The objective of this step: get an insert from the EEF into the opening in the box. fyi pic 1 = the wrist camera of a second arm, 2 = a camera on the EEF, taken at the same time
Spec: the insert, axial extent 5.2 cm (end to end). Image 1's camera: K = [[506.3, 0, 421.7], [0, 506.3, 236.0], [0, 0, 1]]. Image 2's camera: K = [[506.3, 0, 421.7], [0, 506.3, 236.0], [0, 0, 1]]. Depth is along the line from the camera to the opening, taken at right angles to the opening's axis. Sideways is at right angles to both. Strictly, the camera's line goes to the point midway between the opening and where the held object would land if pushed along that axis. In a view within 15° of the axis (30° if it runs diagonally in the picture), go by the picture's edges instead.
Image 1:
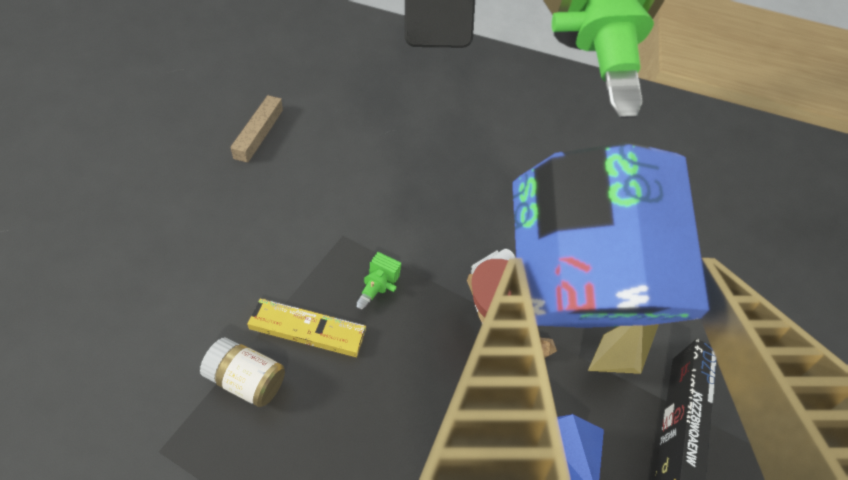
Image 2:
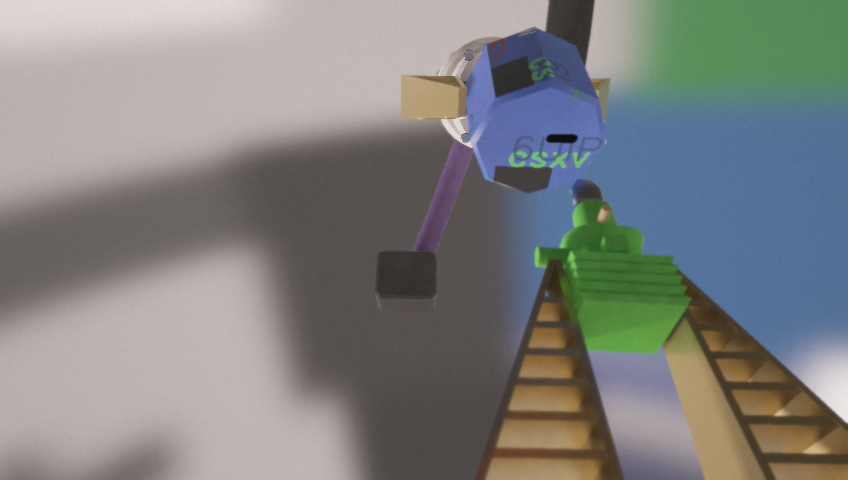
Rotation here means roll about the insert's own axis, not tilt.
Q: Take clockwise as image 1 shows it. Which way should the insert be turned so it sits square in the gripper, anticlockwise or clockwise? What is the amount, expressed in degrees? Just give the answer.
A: 0°

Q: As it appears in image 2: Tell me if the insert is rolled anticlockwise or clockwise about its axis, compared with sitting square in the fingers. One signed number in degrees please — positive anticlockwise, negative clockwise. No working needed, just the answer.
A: 0

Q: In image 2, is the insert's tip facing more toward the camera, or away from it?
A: away

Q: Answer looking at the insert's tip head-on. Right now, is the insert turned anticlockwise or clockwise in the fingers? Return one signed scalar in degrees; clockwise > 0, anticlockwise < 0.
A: 0
